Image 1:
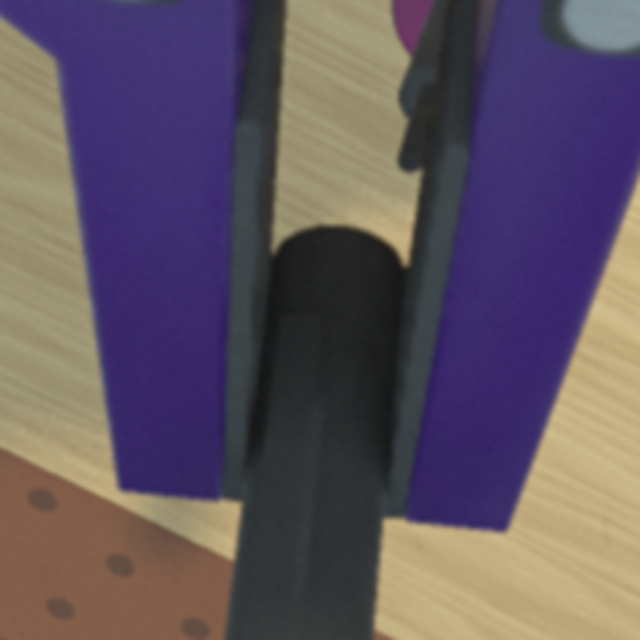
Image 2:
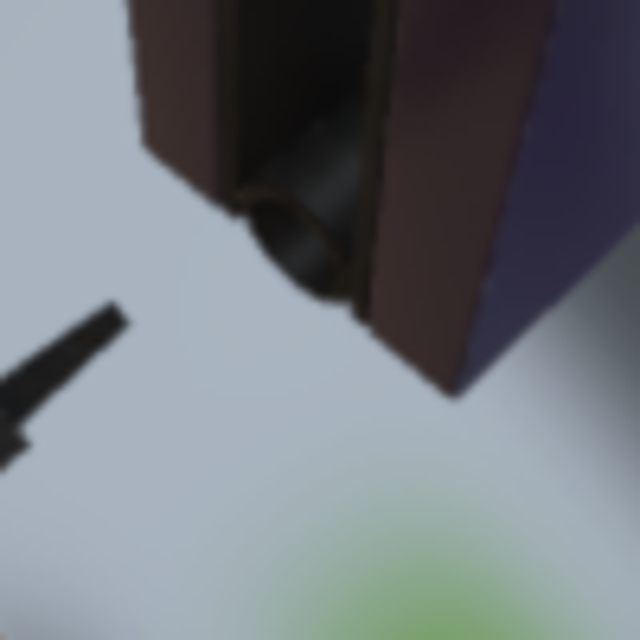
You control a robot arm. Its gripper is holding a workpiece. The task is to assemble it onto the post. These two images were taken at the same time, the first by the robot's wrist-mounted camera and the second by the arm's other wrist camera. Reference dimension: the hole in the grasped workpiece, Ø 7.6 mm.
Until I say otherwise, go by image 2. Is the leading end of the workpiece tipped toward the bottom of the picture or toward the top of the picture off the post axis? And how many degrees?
Down, 3 degrees
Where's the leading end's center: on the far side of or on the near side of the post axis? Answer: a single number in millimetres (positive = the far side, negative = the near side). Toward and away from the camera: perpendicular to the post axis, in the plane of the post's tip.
1.6
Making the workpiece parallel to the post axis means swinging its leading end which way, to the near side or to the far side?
Far side
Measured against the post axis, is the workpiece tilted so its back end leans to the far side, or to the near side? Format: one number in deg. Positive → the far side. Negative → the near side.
20
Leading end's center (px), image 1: (338, 264)
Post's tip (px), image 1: (409, 162)
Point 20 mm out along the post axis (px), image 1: (346, 313)
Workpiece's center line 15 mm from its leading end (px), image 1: (320, 438)
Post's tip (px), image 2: (122, 311)
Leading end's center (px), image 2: (294, 246)
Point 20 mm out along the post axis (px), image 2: (379, 108)
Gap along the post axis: 10.7 mm
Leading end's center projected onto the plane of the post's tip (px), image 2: (157, 355)
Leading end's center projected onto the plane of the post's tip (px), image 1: (372, 186)
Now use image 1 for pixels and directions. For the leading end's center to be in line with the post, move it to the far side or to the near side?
Near side
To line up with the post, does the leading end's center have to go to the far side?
No
